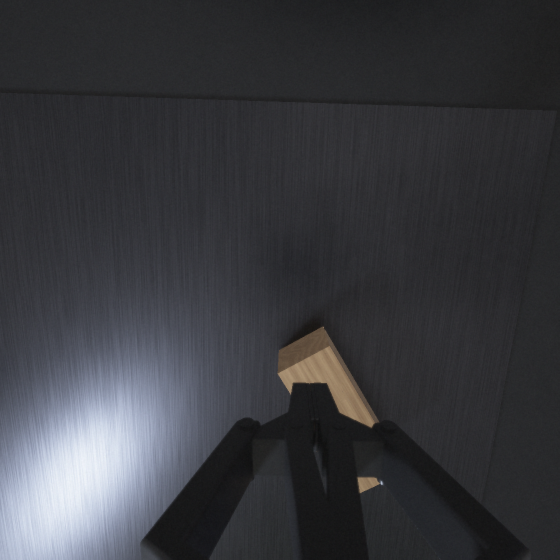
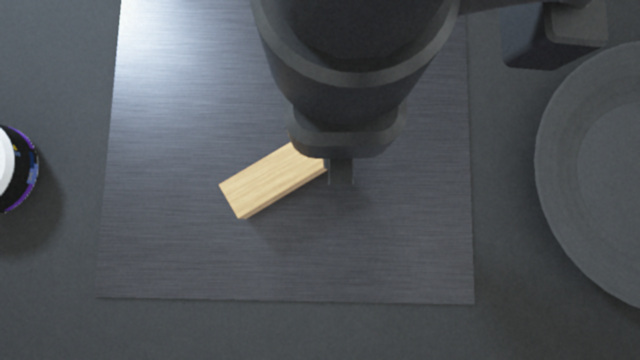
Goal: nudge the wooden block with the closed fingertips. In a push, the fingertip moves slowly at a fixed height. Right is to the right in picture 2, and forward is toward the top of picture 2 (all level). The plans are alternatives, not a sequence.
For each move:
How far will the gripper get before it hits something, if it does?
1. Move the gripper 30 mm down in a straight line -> All the way
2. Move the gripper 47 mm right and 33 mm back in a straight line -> All the way
